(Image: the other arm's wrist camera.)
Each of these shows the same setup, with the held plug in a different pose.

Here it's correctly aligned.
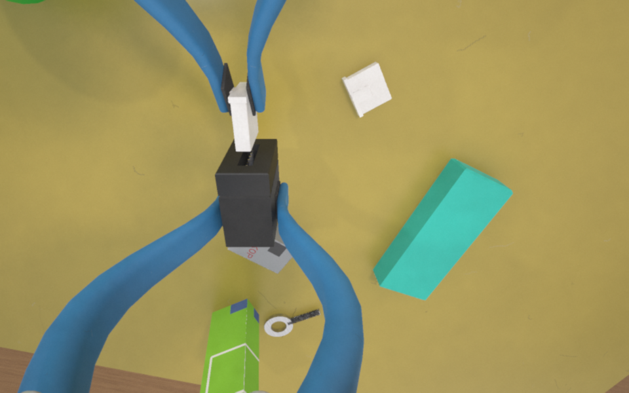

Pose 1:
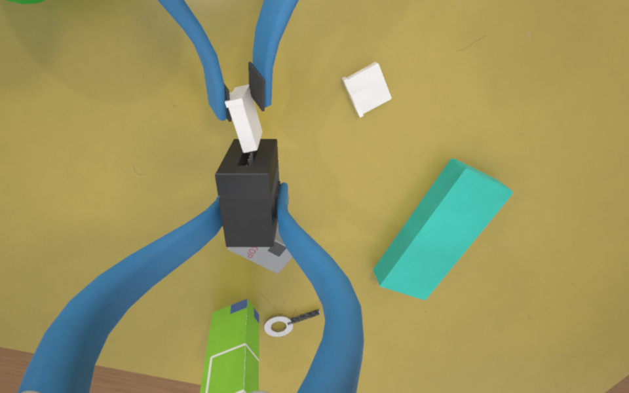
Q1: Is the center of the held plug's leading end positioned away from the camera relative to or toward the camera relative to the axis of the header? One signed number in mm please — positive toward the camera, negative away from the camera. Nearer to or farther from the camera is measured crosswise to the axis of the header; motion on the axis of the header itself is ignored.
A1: -3.3

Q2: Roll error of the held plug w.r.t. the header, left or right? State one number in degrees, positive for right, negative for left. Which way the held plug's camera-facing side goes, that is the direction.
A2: 2

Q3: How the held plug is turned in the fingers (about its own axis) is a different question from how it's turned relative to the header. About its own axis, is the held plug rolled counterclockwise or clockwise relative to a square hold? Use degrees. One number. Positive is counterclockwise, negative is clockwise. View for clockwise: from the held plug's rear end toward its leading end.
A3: -30

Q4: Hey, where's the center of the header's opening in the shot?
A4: (249, 154)

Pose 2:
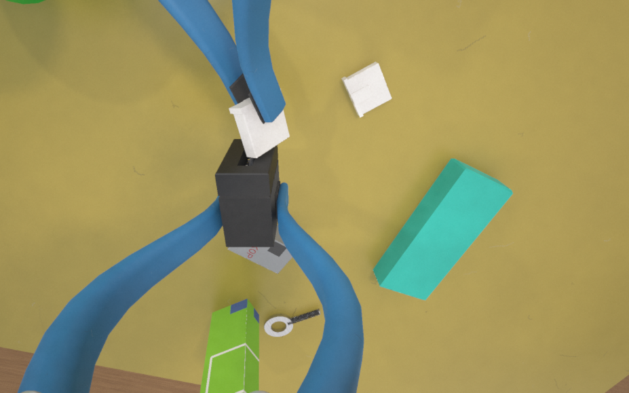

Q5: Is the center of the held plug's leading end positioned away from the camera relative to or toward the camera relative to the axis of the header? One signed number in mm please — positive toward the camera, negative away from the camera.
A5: -2.6

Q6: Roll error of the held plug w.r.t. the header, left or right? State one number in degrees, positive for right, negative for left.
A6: -35

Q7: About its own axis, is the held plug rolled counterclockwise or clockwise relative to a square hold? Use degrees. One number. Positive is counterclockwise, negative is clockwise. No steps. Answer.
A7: 3

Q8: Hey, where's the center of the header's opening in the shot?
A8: (249, 154)

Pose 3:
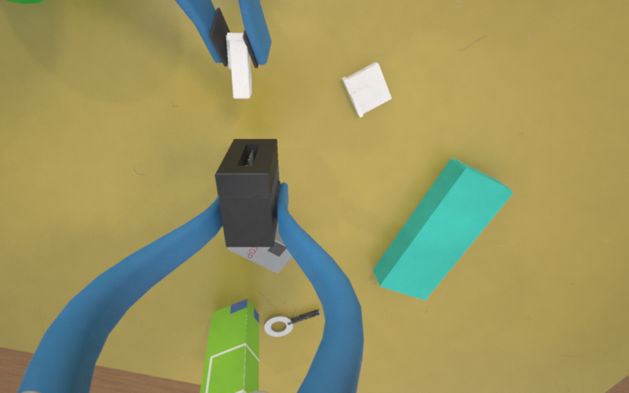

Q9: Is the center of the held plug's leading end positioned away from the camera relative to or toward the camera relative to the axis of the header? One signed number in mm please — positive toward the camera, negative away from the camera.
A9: 0.0

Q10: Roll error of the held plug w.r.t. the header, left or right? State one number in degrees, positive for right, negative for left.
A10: 7

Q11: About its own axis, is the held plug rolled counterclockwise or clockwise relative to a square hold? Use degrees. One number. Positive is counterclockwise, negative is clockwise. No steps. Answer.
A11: 17

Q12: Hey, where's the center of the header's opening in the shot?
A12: (249, 154)

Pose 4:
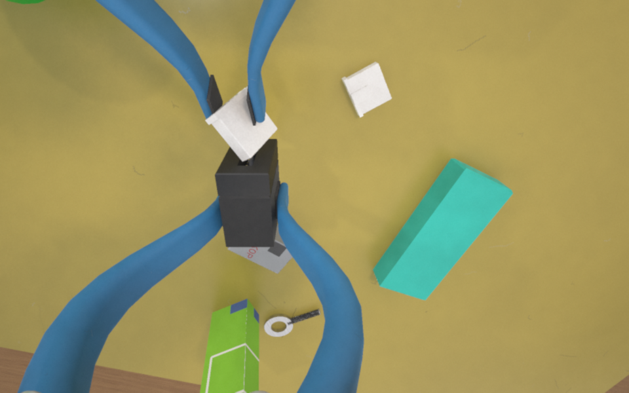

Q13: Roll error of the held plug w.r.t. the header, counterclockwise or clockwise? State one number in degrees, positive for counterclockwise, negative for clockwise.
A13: -29

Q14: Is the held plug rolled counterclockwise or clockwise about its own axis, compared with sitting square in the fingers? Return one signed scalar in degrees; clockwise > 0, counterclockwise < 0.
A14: 29

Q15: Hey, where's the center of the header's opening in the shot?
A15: (249, 154)

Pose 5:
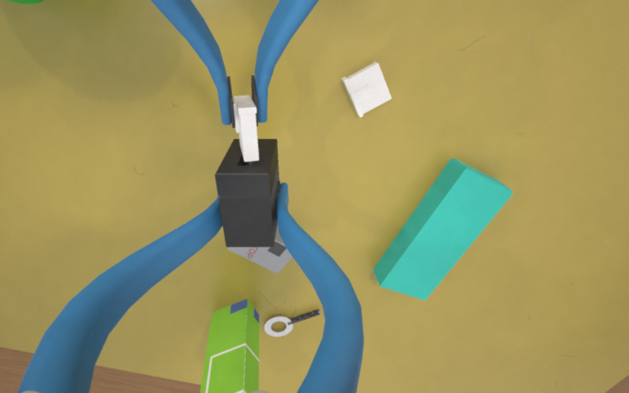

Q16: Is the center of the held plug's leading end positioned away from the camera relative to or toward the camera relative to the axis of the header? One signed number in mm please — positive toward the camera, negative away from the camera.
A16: 0.0

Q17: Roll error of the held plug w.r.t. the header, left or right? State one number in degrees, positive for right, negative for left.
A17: 15

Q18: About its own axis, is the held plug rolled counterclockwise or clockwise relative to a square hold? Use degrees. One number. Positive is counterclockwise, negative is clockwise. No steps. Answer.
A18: 1

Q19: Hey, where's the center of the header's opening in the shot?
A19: (249, 154)

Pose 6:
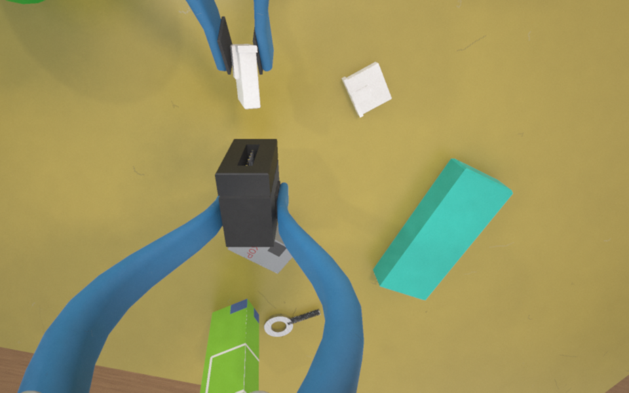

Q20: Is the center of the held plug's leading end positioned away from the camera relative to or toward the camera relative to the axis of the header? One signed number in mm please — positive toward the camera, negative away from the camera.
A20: -0.7

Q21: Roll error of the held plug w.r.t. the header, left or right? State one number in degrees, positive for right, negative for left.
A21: 17

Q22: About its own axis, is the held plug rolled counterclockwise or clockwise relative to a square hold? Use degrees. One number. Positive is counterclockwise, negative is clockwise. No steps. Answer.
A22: 18

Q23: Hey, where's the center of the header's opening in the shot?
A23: (249, 154)

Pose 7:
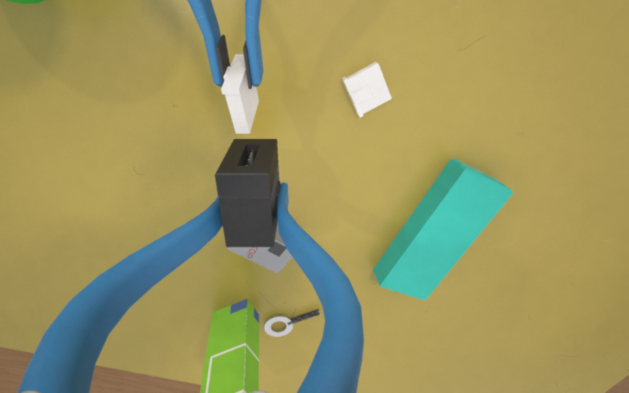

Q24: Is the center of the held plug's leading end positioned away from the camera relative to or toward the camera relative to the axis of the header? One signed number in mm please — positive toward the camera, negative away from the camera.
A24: -7.2

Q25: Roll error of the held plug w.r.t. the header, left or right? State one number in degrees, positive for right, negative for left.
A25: -5

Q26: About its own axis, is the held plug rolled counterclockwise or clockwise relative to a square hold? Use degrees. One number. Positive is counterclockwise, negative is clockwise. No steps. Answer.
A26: -4

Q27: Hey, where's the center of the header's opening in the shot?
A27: (249, 154)
